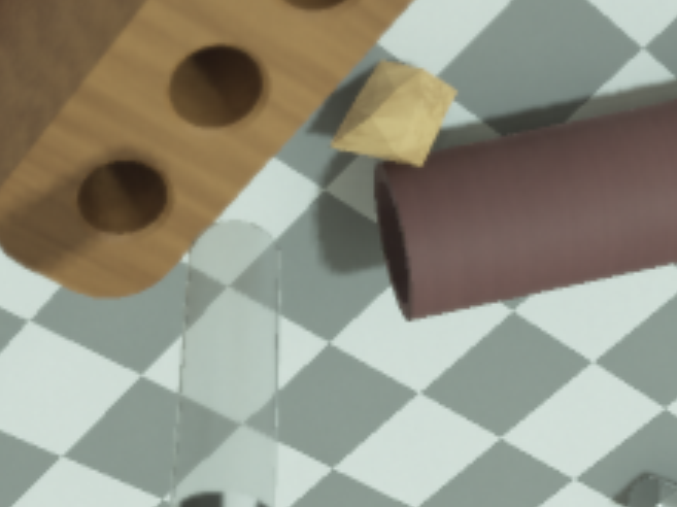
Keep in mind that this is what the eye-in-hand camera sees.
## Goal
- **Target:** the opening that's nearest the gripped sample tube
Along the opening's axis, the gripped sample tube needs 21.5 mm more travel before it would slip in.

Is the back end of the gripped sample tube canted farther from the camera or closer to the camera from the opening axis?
Farther
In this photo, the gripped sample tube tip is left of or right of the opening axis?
Left
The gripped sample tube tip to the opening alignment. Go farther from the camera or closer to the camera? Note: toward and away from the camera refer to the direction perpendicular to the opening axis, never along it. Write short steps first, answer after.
Tip at [235, 250], opening at [217, 91]
Gap along the axis ≈ 21.5 mm
Pushed straight in, it lands at [203, 134]
Its miss has a component of 37.6 px farther from the camera
Scale that way ≈ 7.22 px/mm
Offset = 37.6 / 7.22 = 5.2 mm
So: Closer
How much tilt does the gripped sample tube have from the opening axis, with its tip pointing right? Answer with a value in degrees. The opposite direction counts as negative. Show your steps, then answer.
Tip at [235, 250]
30 mm back along its center line: [224, 473]
If it were straight, that would be at [289, 448]
The difference has a component of 70.3 px left
At about 10.3 px/mm, that's 70.3 / 10.3 = 6.8 mm
Its back end leans asin(6.8 / 30) = 13° that way, so its tip points right
So: 13
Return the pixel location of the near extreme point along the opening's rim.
[205, 51]
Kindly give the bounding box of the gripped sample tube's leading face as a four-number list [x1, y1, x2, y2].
[193, 220, 276, 279]
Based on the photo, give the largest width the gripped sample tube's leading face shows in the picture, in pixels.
84
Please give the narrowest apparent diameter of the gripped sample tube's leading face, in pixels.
59
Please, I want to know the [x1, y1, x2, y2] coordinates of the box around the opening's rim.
[169, 49, 263, 132]
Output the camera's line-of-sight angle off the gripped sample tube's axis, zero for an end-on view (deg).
46
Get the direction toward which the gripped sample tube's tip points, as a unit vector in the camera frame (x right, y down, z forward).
[0.02, -0.83, 0.56]
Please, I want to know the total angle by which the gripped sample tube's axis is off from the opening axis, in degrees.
14
